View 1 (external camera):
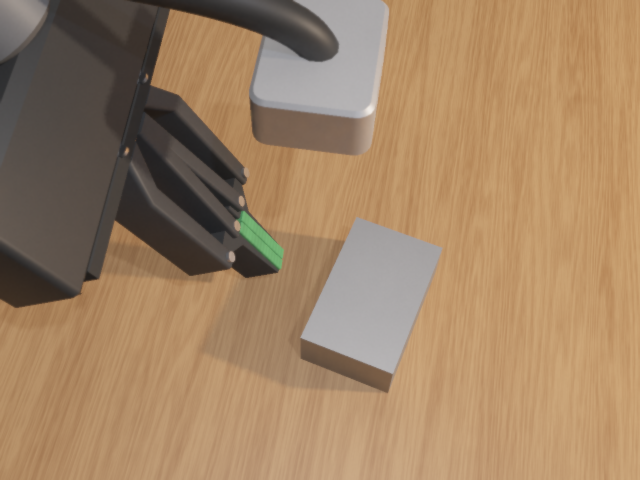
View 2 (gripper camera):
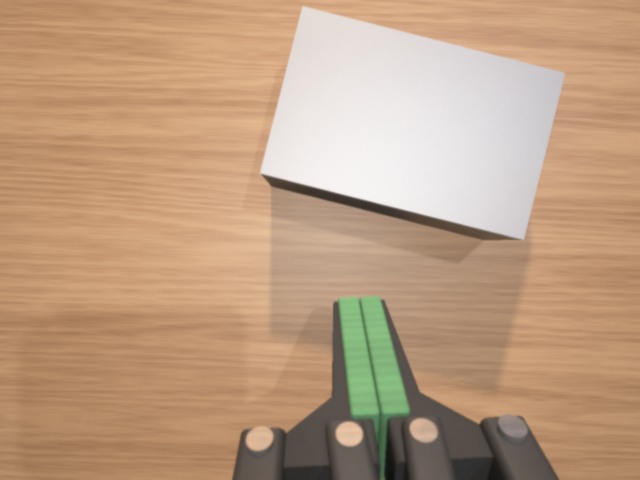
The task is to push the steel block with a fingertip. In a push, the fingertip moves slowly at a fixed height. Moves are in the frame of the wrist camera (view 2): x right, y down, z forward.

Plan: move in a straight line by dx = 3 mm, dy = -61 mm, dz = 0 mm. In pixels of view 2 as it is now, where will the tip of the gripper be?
(370, 105)

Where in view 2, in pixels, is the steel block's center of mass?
(403, 135)

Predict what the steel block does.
It slides, and turns clockwise by about 30° (seen from above).
